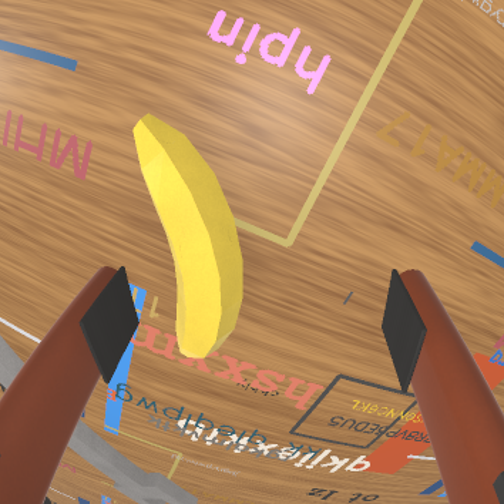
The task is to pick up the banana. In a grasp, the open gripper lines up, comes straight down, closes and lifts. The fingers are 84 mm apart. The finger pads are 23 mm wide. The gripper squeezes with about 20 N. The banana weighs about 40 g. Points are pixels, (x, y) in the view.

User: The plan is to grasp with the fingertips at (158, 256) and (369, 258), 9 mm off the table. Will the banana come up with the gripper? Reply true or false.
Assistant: true
